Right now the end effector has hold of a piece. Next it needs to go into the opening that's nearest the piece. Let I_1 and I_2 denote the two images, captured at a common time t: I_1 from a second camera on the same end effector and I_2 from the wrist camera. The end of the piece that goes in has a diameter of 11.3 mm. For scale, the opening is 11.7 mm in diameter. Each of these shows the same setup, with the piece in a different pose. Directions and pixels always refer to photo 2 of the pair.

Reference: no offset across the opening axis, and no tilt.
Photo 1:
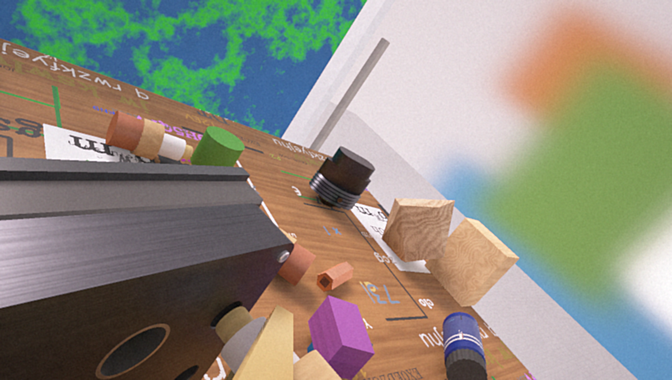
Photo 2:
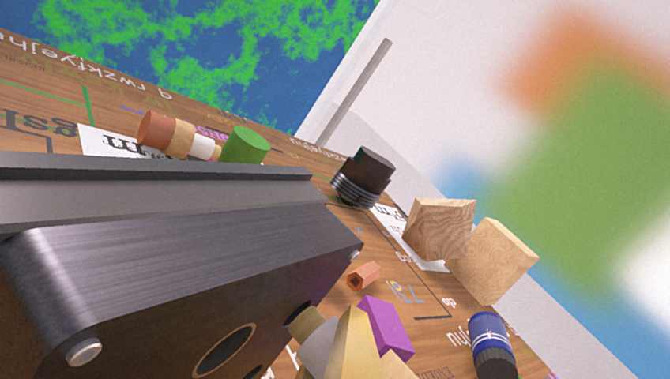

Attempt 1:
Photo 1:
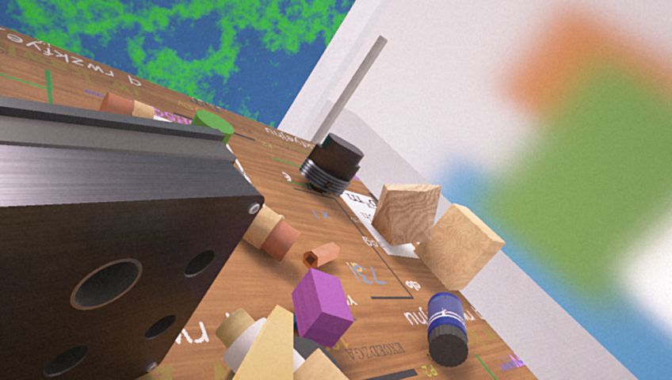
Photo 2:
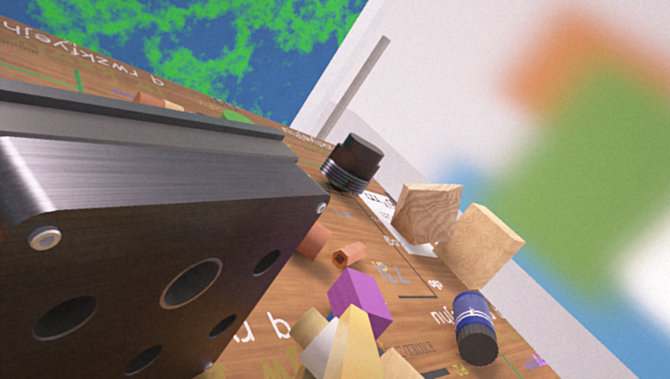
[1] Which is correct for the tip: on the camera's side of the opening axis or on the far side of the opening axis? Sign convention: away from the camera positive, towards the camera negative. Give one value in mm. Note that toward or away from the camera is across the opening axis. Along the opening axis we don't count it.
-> -1

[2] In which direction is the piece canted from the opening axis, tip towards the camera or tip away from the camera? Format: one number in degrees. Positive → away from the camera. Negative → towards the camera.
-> -6
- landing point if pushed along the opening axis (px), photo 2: [257, 270]
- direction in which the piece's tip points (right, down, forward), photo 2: [-0.72, -0.64, 0.26]

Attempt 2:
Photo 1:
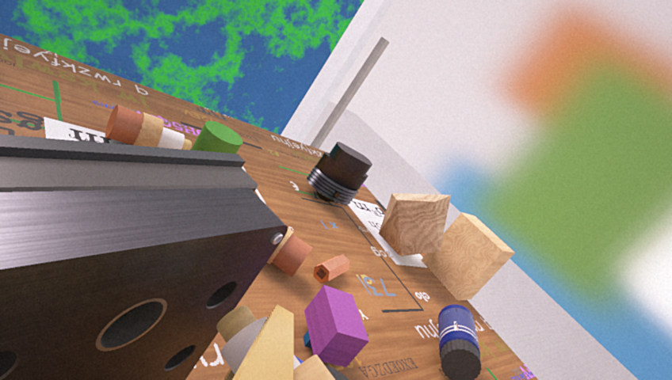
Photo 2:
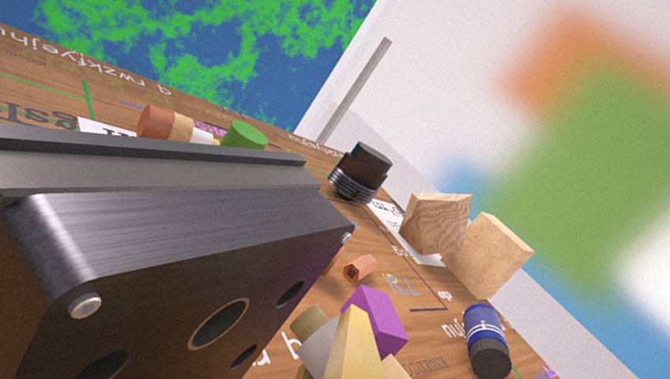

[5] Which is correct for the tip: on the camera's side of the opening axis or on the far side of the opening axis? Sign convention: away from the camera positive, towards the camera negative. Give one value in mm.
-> -2

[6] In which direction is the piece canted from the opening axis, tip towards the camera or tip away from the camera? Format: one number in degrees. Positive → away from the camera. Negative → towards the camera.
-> -3
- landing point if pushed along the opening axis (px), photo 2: [285, 296]
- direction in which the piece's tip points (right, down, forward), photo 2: [-0.63, -0.69, 0.34]
